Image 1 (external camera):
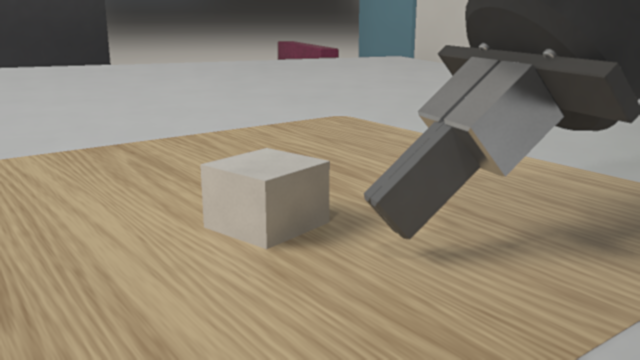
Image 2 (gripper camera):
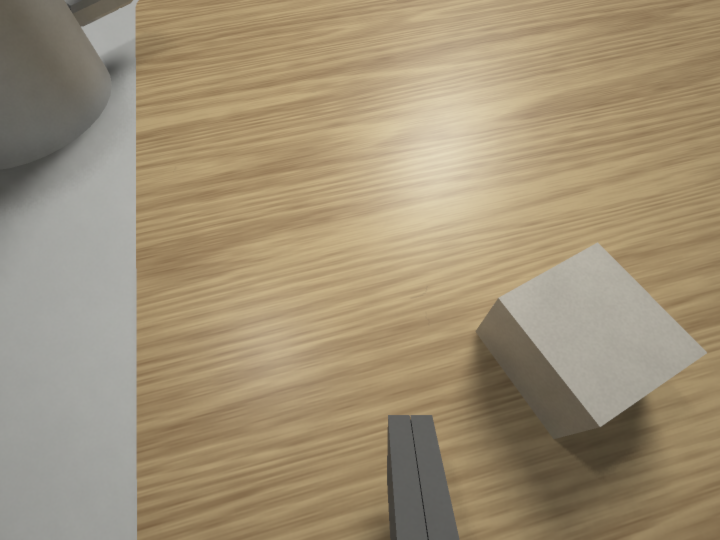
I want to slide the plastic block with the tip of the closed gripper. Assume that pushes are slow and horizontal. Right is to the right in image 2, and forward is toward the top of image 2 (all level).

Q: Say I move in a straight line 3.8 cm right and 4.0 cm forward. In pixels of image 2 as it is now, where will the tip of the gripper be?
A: (529, 294)

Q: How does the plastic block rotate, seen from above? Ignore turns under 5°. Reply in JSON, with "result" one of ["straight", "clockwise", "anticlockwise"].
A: {"result": "clockwise"}

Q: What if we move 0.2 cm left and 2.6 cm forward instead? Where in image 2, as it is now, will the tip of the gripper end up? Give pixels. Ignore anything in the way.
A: (393, 341)

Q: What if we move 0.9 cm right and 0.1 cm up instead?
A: (446, 443)
